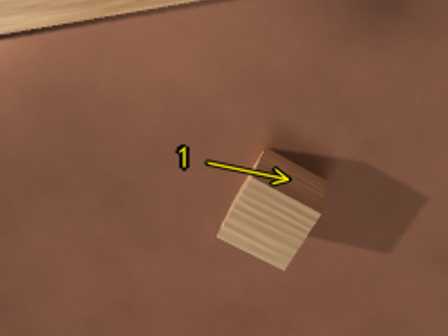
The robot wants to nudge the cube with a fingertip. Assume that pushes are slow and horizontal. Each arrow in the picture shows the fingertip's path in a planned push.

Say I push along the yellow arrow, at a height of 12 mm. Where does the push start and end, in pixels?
From [207, 162] to [288, 179]

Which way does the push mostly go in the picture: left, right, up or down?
right

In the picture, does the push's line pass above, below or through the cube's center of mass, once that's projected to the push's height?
Above it

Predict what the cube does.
It slides, and turns clockwise by about 50° (seen from above).
